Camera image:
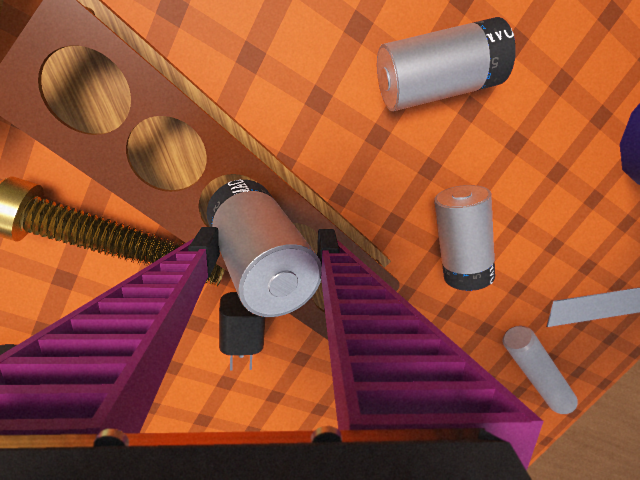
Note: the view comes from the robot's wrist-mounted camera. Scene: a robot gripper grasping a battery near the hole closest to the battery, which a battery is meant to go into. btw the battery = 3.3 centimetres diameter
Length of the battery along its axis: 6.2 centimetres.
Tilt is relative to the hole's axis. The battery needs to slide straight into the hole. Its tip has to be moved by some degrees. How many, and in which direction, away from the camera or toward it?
5 degrees, away from the camera.
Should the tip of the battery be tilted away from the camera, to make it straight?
Yes
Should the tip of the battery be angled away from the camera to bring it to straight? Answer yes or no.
yes
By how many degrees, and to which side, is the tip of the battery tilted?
15° to the left
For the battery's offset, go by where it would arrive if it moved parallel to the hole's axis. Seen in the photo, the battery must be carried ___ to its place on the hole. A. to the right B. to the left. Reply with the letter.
B
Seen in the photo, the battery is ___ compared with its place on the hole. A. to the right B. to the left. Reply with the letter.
A
